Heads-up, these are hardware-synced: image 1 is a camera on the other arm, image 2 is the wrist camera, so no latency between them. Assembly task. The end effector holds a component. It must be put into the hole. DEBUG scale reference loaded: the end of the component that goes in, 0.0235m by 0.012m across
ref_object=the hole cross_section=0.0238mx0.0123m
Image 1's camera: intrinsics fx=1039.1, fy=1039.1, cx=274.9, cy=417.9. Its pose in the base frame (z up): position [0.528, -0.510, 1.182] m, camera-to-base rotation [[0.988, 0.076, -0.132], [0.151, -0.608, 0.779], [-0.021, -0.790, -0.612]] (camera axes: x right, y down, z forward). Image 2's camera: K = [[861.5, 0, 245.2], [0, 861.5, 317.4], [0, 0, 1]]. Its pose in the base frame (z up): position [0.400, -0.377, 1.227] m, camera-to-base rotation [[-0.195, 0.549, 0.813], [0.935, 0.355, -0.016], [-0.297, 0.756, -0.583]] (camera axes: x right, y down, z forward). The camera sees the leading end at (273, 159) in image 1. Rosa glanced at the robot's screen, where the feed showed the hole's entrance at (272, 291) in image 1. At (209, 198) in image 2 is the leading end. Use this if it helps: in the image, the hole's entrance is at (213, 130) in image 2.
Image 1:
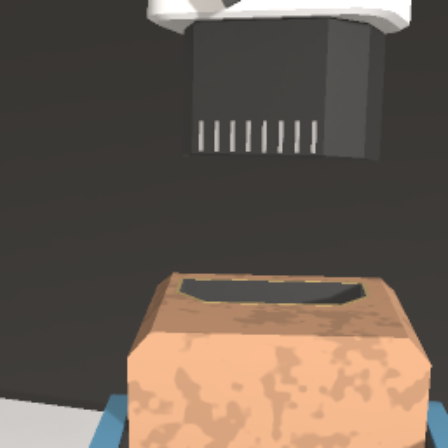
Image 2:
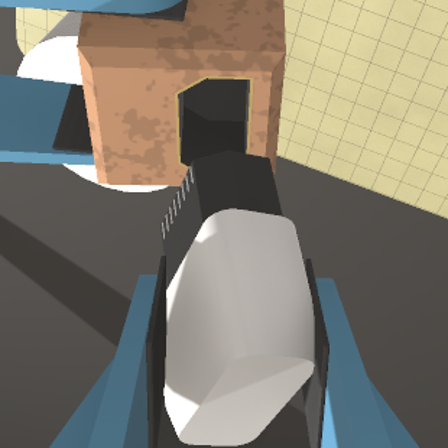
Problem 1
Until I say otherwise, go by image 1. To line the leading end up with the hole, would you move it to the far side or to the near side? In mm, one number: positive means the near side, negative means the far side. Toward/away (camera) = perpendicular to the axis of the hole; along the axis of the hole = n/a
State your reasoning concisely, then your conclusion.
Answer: Image 1: leading end at (273, 159), hole at (272, 291)
Image 2: leading end at (209, 198), hole at (213, 130)
Let g be the gap along the axis, d the offset away from image 1's camera, and s the offset to the right in image 1
s ≈ -0.3 mm
In image 1 it looks 16.1 mm out along the axis: 0.97 g + 0.23 d = 16.1
In image 2 it looks -0.4 mm across the axis (right is positive): 1.0 d = -0.4
Solving: g = 16.7 mm, d = -0.4 mm
Final answer: -0.4
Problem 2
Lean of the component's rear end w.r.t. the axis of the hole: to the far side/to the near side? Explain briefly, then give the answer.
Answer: If it were straight, the component would be seen about 84° from end-on
It's seen about 92° from end-on
Its rear end leans 92 - 84 = 8° to the far side, so its leading end points to the near side
Final answer: far side
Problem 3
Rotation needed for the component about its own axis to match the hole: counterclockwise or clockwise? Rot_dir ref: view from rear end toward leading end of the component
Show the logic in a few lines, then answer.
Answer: Across its leading end, its midline runs from (186, 157) to (366, 160)
Matched to the hole, that would run from (177, 155) to (369, 162)
So it's rolled about 21° clockwise
Final answer: counterclockwise
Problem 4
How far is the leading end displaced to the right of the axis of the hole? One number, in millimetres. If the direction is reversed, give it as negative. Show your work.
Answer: Leading end at (273, 159), hole at (272, 291)
Gap along the axis ≈ 16.7 mm
Pushed straight in, it lands at (270, 292)
Its miss has a component of 2.6 px left
Scale that way ≈ 7.8 px/mm
Offset = 2.6 / 7.8 = 0.3 mm
Final answer: -0.3
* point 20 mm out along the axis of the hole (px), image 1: (277, 130)
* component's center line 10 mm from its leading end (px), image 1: (276, 73)
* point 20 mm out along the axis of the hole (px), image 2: (211, 215)
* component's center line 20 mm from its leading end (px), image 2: (225, 295)
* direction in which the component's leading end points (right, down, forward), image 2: [-0.15, -0.83, 0.54]
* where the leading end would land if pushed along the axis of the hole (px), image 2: (211, 129)
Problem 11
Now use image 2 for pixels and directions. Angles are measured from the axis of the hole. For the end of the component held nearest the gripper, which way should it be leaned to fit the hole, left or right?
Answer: left
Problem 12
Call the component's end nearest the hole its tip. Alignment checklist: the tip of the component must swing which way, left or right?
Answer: right
